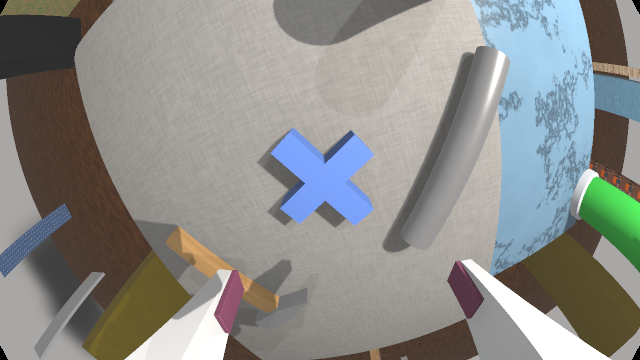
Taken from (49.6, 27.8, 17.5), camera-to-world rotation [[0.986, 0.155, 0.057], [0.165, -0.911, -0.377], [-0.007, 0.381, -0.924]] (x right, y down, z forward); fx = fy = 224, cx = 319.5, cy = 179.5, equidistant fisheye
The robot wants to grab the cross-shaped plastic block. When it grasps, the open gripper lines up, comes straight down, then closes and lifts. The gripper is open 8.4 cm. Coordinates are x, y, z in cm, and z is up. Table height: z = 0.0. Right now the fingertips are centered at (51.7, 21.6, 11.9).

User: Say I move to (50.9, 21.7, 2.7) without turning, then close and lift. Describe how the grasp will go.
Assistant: The fingers miss it, and close on air.

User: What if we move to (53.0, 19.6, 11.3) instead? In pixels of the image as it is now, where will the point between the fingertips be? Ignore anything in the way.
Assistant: (366, 302)

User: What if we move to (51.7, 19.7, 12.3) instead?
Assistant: (340, 320)

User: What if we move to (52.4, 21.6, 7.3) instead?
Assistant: (353, 219)

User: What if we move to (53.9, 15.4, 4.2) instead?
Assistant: (348, 264)
